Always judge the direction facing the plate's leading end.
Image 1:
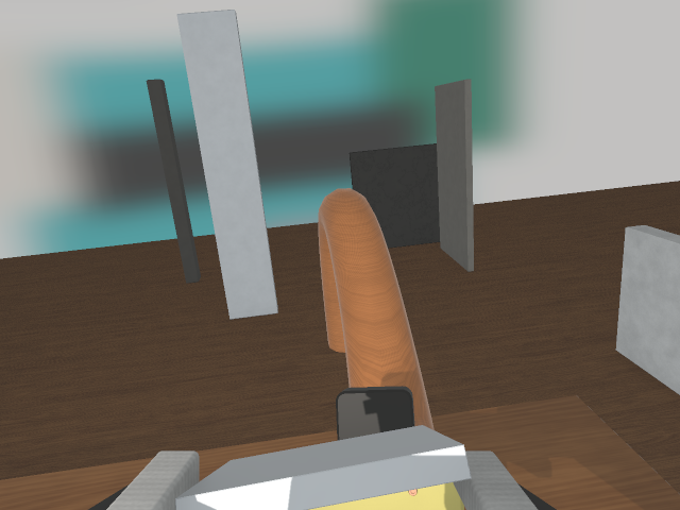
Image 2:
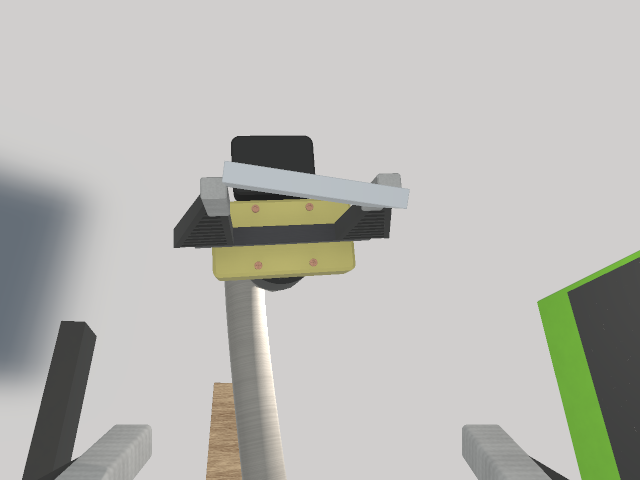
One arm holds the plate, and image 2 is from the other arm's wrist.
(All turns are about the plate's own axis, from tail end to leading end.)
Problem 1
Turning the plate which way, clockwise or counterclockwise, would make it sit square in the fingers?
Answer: Counterclockwise
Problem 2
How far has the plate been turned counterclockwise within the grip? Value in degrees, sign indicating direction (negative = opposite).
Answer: -10
